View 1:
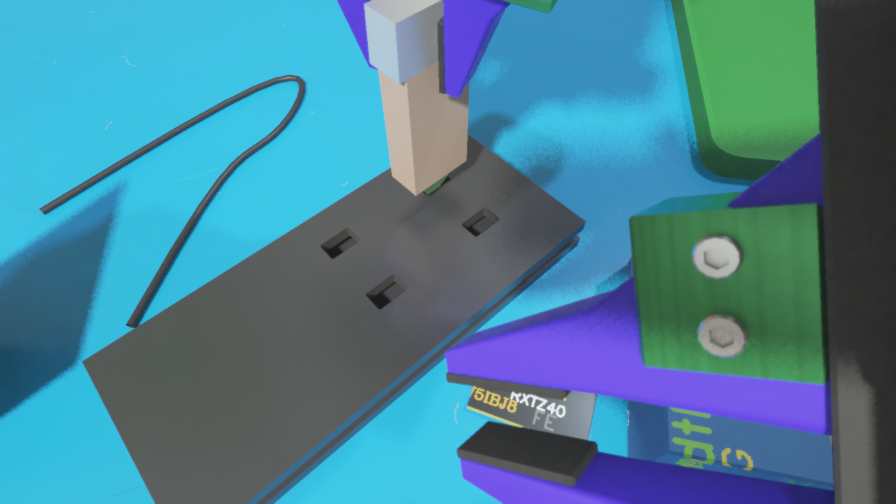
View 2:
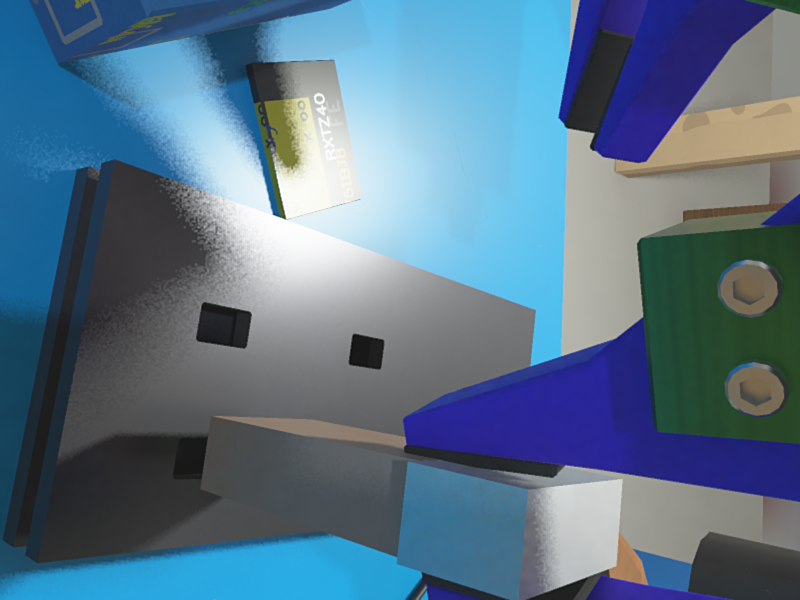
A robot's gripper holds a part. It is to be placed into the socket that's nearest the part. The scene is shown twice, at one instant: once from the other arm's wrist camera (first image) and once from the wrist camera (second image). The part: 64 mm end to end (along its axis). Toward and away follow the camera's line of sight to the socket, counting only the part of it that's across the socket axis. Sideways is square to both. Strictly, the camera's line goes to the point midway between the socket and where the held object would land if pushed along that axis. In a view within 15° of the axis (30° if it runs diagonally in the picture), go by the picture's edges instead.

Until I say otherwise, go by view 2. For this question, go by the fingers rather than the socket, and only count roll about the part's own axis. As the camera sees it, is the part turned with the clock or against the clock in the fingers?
with
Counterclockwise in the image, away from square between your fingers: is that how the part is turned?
No
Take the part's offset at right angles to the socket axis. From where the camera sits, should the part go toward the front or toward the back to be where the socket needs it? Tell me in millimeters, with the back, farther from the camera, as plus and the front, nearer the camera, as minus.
-2.6 mm
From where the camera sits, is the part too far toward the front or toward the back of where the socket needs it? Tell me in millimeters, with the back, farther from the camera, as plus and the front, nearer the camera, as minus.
+2.6 mm
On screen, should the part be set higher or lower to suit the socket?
lower
